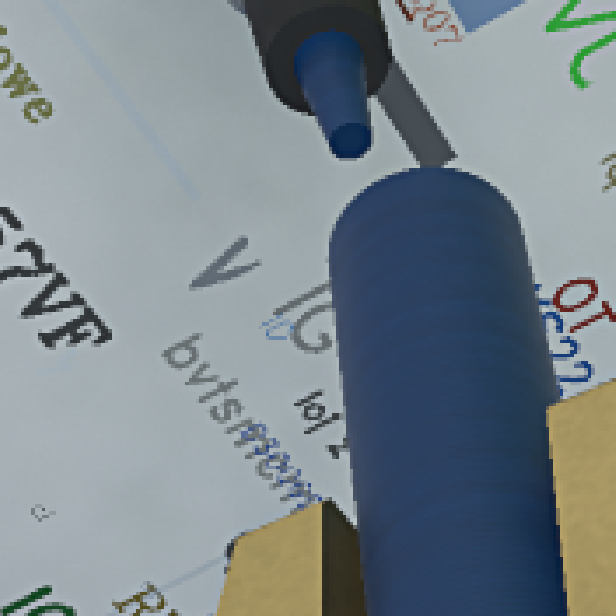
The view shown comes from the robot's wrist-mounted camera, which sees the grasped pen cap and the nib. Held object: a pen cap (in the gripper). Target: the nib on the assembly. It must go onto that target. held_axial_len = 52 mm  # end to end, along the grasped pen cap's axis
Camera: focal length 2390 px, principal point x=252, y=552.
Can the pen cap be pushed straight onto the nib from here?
Not yet. Swing the pen cap's back end 4.1 degrees to the right and 5.1 degrees away from the viewer, pivoting on its leading end. Move the pen cap 0.003 m to the left and 0.004 m toward the viewer. Then slide it straight on.
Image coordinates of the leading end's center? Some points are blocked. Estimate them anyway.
x=425, y=249
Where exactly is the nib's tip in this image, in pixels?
x=351, y=141
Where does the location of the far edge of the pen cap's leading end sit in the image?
x=447, y=327
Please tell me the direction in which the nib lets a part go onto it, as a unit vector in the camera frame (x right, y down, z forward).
[-0.13, -0.68, 0.72]
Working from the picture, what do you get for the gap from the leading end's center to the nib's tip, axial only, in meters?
0.010
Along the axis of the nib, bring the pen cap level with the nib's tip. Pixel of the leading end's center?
x=401, y=171
